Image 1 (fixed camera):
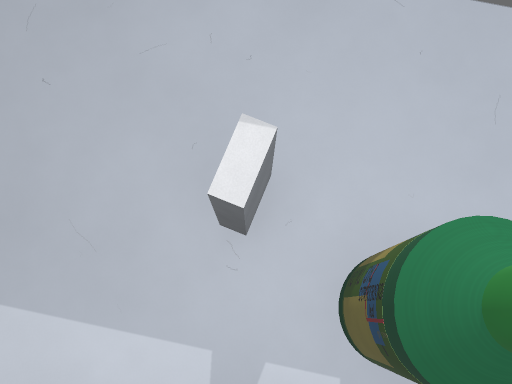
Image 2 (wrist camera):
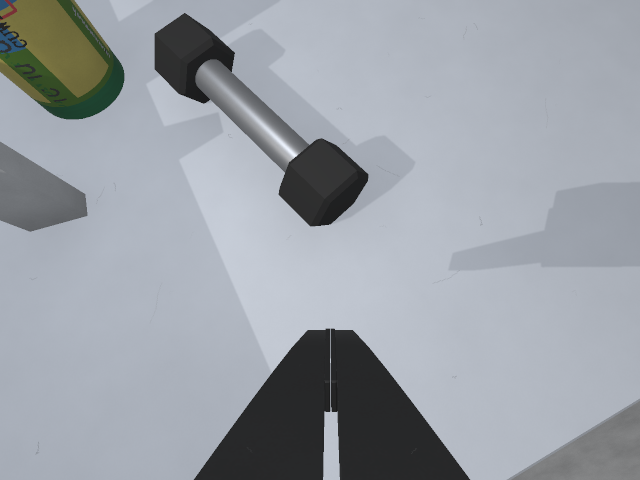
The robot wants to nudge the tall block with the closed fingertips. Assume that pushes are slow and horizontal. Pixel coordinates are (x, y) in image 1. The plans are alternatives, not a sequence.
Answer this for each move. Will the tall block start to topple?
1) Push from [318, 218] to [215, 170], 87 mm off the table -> Yes
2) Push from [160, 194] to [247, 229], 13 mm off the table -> No
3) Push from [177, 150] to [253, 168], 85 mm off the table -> Yes
